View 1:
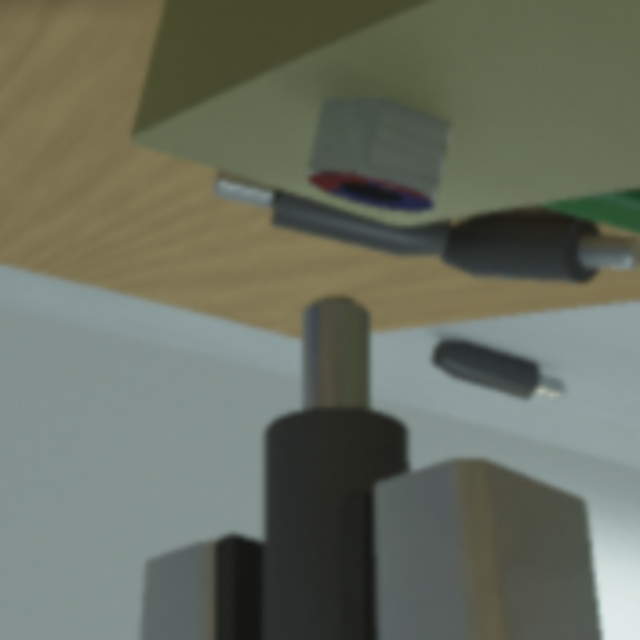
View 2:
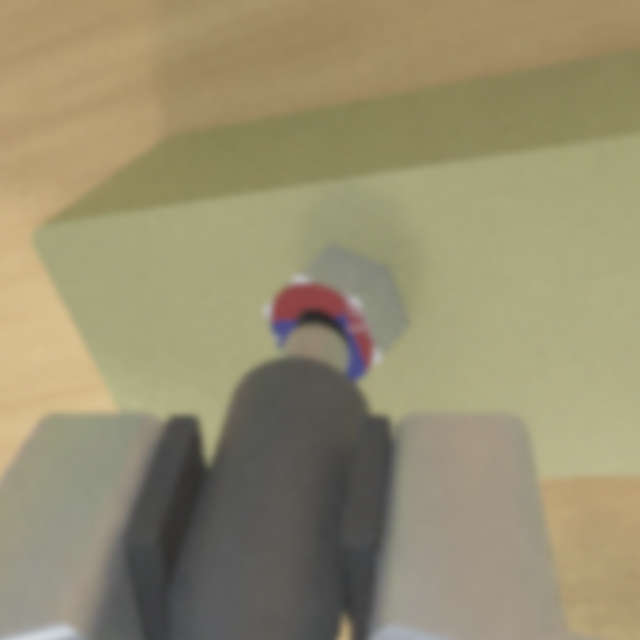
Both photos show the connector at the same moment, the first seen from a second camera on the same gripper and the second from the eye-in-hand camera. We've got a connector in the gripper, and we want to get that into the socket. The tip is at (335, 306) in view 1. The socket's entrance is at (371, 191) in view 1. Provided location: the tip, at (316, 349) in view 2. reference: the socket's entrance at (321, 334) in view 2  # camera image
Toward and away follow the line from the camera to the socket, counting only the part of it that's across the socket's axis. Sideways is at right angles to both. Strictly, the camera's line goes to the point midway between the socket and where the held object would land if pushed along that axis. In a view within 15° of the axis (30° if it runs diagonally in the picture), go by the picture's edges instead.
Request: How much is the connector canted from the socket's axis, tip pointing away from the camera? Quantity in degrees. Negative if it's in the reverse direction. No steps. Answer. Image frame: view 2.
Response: 17
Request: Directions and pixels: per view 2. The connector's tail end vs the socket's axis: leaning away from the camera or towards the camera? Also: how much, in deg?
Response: 17 degrees towards
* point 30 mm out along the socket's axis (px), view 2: (147, 521)
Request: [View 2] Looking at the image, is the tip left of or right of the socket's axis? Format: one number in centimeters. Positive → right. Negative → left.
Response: 0.06
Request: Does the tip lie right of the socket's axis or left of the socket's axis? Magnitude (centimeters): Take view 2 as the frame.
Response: 0.06 cm right
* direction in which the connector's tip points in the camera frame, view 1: [0.00, -0.97, 0.23]
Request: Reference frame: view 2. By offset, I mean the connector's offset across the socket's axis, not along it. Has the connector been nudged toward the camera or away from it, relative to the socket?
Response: Toward it
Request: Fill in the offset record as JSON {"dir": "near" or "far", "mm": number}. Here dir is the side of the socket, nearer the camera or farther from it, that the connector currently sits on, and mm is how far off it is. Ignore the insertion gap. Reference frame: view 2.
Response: {"dir": "near", "mm": 9.5}
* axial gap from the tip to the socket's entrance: 1.21 cm
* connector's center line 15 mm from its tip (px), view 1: (336, 482)
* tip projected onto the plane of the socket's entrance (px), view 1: (367, 163)
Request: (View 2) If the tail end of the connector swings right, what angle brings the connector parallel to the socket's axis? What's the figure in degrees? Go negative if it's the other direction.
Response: -14
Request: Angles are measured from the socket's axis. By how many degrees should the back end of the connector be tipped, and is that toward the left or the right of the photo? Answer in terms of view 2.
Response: 14°, toward the left.
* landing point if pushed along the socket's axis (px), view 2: (378, 282)
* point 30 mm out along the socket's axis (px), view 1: (296, 527)
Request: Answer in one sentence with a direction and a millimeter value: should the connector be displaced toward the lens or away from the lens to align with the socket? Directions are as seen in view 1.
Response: It should be displaced 9.5 mm away from the lens.
